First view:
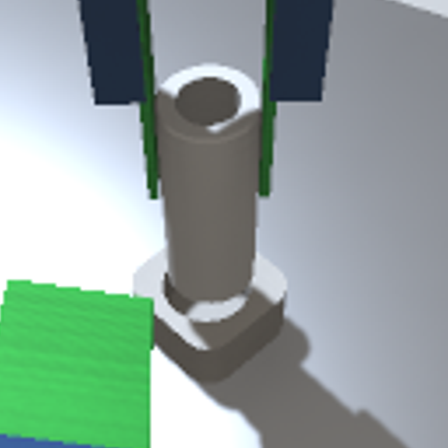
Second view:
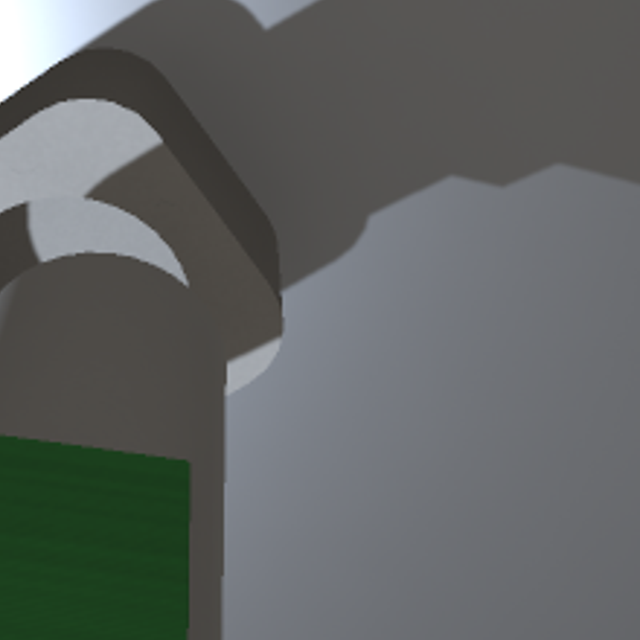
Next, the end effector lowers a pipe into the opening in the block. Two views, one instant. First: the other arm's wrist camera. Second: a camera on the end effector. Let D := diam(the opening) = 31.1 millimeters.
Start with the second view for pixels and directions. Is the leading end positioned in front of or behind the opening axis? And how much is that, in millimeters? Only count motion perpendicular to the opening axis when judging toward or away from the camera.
2 mm in front
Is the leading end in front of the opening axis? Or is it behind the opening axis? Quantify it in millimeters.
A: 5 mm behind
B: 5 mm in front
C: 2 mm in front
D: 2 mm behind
C
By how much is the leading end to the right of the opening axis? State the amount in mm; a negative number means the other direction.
5
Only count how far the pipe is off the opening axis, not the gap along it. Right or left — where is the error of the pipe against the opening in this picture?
Right
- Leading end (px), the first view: [210, 268]
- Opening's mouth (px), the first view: [206, 284]
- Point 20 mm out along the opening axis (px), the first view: [205, 249]
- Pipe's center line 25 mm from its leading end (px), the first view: [210, 219]
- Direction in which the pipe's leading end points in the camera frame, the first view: [0.05, 0.47, 0.88]
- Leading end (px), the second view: [99, 368]
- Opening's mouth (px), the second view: [67, 311]
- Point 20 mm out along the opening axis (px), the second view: [48, 389]
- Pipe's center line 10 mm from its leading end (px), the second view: [91, 411]
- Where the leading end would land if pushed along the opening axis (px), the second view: [110, 305]
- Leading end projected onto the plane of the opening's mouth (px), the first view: [211, 296]
